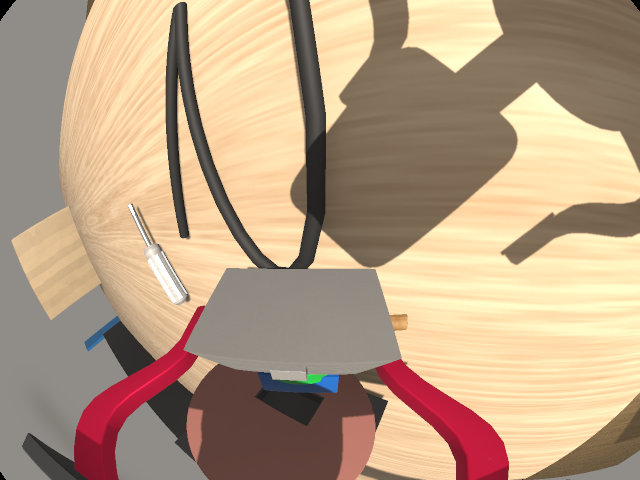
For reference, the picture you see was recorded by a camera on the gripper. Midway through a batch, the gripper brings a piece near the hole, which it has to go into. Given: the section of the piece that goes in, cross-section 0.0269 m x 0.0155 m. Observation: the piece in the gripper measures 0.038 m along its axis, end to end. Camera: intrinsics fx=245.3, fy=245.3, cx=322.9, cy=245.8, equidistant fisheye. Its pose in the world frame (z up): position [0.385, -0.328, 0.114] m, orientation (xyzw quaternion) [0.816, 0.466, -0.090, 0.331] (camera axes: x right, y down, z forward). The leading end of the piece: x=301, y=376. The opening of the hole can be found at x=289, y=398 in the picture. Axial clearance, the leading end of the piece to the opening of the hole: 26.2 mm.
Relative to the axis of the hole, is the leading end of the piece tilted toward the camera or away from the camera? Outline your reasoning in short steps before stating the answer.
If it were straight, the piece would be seen about 27° from end-on
It's seen about 32° from end-on
Its tail end leans 32 - 27 = 5° away from the camera, so its leading end points toward the camera
So: Toward
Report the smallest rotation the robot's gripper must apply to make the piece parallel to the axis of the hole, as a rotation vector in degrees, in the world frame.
[1, 2, -4]
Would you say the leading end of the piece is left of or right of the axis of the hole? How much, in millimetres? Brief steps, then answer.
Leading end at x=301, y=376, hole at x=289, y=398
Gap along the axis ≈ 26.2 mm
Pushed straight in, it lands at x=302, y=400
Its miss has a component of 13.1 px right
Scale that way ≈ 2.12 px/mm
Offset = 13.1 / 2.12 = 6.2 mm
So: Right, 6.2 mm
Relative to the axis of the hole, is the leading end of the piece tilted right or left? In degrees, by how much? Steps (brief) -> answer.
Leading end at x=301, y=376
30 mm back along its center line: x=295, y=324
If it were straight, that would be at x=299, y=329
The difference has a component of 3.5 px left
At about 3.36 px/mm, that's 3.5 / 3.36 = 1.0 mm
Its tail end leans asin(1.0 / 30) = 2° that way, so its leading end points right
So: Right, 2°
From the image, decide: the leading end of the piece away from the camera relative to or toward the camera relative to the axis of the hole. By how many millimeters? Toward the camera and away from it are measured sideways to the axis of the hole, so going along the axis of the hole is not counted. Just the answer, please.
Toward, 1.9 mm
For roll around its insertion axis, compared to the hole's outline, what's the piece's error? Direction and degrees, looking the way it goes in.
Counterclockwise 27°
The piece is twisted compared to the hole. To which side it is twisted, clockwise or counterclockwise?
Counterclockwise
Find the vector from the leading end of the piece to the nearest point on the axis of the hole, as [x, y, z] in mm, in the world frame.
[-4.0, -4.6, 2.1]
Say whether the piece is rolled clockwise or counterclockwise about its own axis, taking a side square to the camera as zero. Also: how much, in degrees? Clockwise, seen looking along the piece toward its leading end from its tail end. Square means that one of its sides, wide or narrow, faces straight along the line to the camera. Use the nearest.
Clockwise, 9°
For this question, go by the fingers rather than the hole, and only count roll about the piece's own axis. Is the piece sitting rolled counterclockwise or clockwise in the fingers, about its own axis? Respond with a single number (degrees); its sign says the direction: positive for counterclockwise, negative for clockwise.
0
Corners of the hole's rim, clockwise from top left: x=274, y=373, x=322, y=398, x=306, y=424, x=256, y=396
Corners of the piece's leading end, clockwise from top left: x=271, y=359, x=334, y=361, x=335, y=392, x=266, y=390
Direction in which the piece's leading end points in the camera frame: [0.00, 0.88, 0.47]
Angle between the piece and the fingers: 90°
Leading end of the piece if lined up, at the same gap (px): x=285, y=373
